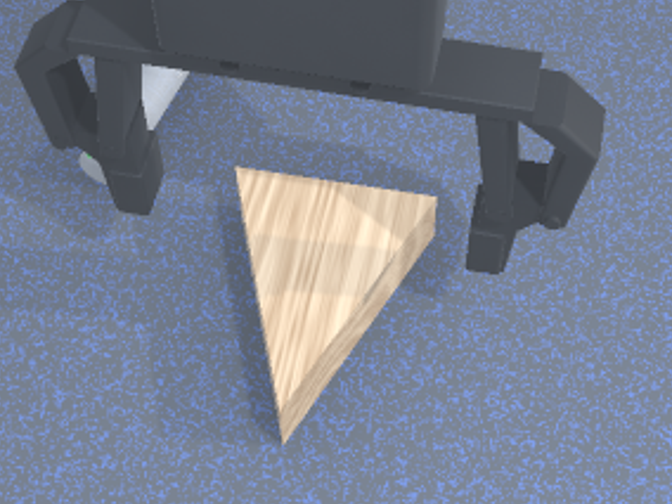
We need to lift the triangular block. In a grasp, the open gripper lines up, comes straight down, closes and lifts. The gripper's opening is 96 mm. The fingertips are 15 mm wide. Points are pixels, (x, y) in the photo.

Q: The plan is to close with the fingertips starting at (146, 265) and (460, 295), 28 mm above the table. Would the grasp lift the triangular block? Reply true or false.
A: false
